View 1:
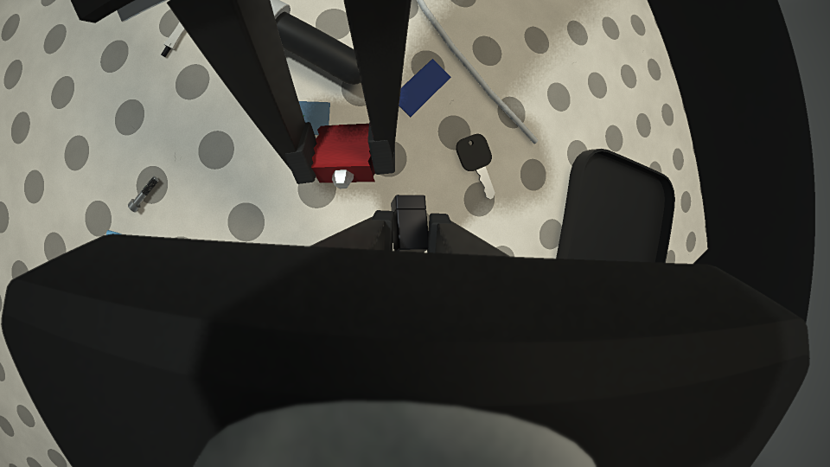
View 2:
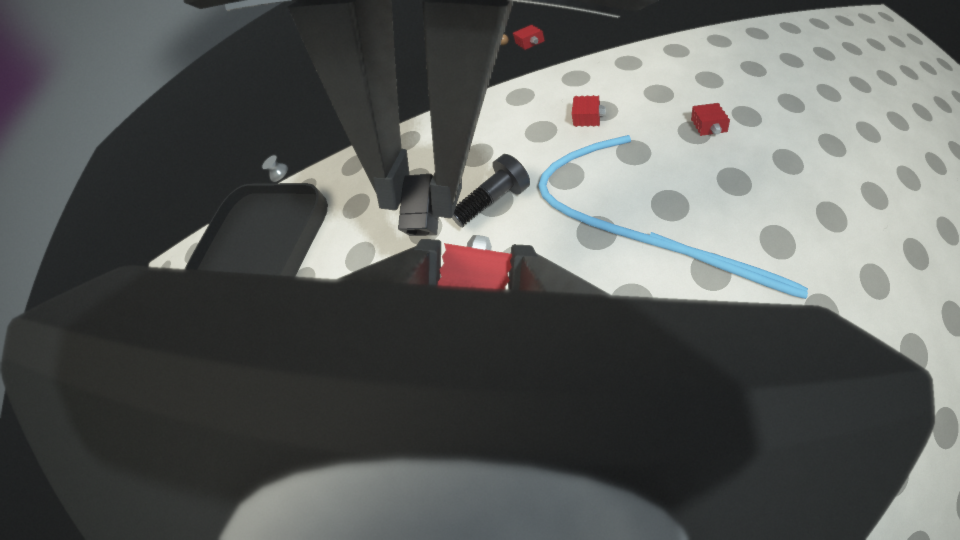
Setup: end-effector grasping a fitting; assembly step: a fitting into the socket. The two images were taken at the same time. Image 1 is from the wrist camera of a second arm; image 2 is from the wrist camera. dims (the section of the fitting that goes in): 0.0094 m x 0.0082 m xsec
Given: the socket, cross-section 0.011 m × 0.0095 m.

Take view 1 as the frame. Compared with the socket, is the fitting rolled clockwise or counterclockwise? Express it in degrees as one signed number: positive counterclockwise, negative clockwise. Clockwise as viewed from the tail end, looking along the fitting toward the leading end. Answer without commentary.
-18
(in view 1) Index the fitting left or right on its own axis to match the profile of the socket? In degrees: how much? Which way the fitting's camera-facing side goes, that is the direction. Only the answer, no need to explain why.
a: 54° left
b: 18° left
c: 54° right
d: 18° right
d
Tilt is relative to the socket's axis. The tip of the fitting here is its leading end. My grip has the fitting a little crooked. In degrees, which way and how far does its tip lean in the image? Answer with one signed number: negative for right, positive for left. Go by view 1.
7°
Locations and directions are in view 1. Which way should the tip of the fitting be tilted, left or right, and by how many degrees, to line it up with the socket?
Right, 7 degrees
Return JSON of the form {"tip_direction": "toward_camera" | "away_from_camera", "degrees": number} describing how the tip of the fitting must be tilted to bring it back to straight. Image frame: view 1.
{"tip_direction": "away_from_camera", "degrees": 7}
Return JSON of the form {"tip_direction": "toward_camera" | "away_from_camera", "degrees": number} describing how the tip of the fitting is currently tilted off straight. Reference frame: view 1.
{"tip_direction": "toward_camera", "degrees": 7}
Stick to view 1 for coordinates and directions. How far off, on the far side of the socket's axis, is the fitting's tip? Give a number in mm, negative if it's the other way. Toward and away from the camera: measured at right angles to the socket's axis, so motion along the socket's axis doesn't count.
-11.0
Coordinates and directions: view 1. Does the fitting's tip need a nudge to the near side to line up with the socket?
No
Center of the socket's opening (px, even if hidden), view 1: (407, 198)
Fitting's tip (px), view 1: (341, 185)
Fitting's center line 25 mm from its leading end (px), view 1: (348, 136)
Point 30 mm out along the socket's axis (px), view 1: (403, 139)
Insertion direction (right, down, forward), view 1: [0.08, 0.98, -0.20]
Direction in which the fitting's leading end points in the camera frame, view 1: [-0.03, 0.95, -0.32]
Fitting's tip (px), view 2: (480, 236)
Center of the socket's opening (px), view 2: (417, 232)
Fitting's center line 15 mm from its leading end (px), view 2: (474, 275)
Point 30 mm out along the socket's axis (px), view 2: (412, 304)
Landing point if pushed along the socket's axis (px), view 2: (481, 226)
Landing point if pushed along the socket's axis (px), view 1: (341, 194)
